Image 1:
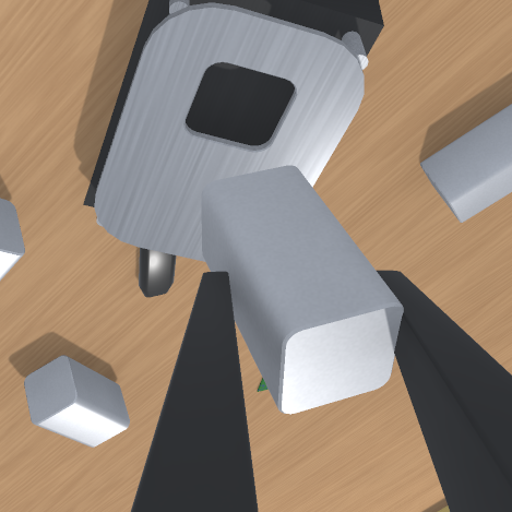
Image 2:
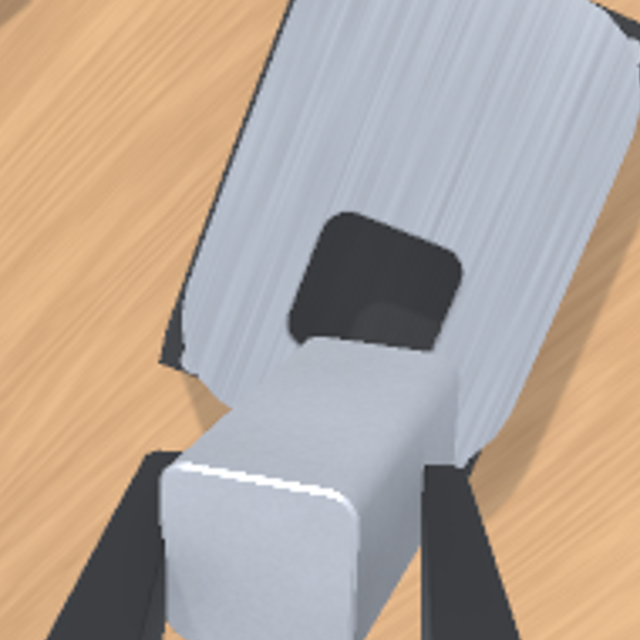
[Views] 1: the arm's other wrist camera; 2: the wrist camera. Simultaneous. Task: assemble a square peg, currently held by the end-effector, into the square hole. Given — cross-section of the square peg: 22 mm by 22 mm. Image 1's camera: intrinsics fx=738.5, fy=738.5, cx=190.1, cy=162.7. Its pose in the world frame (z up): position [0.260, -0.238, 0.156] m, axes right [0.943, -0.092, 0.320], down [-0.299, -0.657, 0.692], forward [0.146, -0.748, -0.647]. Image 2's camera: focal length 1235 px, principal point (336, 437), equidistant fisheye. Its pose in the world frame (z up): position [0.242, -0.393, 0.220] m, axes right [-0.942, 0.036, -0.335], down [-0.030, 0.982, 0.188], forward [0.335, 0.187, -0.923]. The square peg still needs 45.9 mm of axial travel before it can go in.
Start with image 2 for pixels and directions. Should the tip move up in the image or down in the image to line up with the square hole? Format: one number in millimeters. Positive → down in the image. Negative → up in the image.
-6

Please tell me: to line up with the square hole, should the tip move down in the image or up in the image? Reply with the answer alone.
up

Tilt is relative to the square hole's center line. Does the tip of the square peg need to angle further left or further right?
Further left

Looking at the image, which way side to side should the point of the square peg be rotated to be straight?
Left

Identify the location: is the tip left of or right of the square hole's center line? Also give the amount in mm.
0 mm

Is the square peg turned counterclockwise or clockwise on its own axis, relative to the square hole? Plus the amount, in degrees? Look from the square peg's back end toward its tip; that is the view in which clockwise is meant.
18.6° counterclockwise

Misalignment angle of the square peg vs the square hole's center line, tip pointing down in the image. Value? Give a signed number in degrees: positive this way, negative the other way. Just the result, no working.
-4.8

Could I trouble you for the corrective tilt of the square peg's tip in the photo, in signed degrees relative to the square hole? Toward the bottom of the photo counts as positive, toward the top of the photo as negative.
+4.8°
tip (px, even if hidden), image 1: (249, 213)
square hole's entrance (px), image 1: (239, 109)
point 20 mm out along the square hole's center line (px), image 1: (243, 157)
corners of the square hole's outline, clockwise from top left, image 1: (210, 58), (301, 84), (265, 154), (180, 133)
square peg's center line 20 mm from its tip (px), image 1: (287, 275)
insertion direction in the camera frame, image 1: [0.00, -0.65, 0.76]
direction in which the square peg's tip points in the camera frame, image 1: [-0.30, -0.54, 0.78]
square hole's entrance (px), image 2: (374, 300)
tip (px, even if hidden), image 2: (376, 421)
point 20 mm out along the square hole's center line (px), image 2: (375, 328)
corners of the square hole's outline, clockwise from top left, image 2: (331, 203), (472, 259), (415, 393), (278, 340)
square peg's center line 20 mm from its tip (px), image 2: (326, 483)
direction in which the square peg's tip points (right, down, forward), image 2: [0.33, -0.38, 0.86]
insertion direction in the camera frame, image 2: [0.02, -0.32, 0.95]
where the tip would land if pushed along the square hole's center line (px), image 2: (374, 336)
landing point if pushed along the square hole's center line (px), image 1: (238, 89)

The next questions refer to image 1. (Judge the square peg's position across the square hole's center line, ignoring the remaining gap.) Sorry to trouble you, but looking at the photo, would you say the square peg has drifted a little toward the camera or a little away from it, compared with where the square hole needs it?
toward
